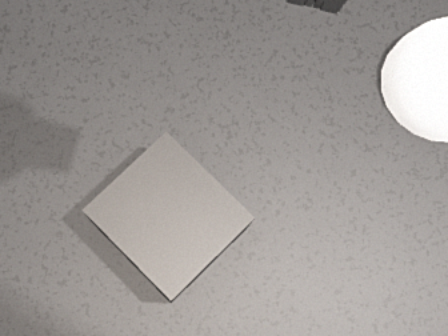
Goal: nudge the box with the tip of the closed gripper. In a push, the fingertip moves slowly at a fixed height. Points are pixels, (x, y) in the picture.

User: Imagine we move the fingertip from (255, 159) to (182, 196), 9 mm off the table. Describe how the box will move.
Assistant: It slides, and turns counterclockwise by about 15° (seen from above).
